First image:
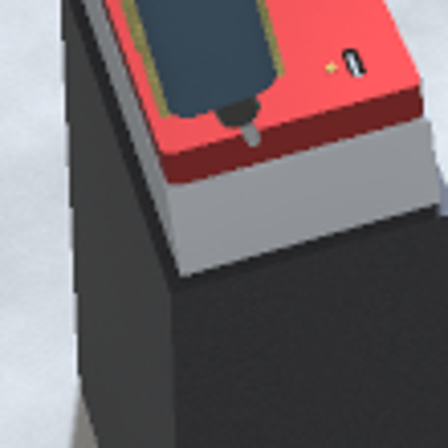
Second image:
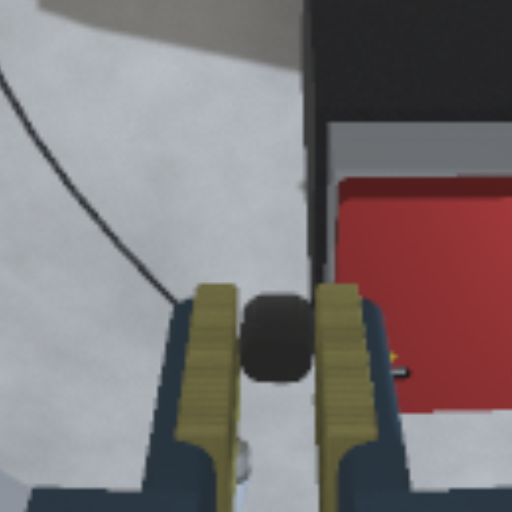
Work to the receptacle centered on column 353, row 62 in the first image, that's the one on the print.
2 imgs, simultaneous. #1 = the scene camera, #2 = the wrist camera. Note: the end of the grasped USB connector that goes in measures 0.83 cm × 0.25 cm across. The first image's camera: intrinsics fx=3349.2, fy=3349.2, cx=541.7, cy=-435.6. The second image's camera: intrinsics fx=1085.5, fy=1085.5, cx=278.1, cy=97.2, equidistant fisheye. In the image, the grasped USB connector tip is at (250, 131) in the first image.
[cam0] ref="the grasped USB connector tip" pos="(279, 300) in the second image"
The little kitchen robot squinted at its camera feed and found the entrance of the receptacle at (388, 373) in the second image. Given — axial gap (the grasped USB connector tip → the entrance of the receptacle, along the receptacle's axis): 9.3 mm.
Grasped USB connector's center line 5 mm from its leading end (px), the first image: (241, 113)
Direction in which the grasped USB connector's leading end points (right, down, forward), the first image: [0.29, 0.75, 0.59]
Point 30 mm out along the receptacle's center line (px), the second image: (402, 481)
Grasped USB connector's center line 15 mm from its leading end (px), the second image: (277, 333)
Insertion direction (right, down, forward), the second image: [0.00, -0.42, 0.91]
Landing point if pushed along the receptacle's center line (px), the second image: (279, 270)
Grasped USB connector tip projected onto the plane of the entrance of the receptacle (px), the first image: (256, 170)
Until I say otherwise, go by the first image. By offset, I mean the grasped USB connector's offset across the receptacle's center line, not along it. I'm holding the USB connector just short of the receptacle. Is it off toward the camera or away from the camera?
It's off toward the camera.
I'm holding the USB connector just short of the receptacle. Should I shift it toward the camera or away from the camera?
I should shift it away from the camera.
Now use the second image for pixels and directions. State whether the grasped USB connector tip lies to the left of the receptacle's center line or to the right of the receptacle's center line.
Left
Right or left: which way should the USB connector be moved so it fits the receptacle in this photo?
right
